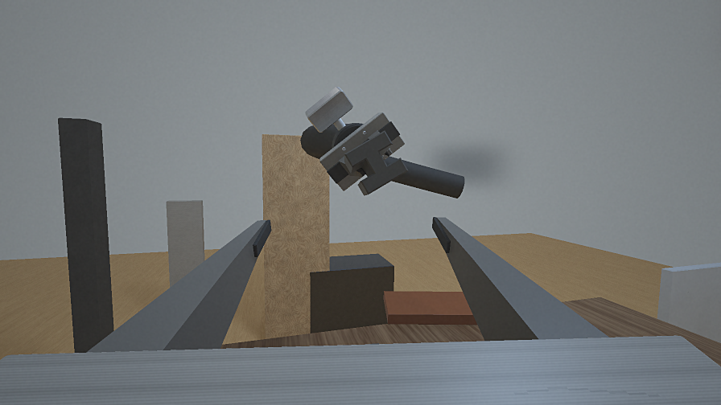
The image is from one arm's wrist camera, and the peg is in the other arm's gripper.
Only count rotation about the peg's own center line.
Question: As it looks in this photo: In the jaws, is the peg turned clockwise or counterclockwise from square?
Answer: clockwise
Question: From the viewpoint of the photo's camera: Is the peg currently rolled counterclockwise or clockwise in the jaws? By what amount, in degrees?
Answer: 7° clockwise
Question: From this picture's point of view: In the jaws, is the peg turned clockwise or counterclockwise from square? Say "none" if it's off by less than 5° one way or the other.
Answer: clockwise
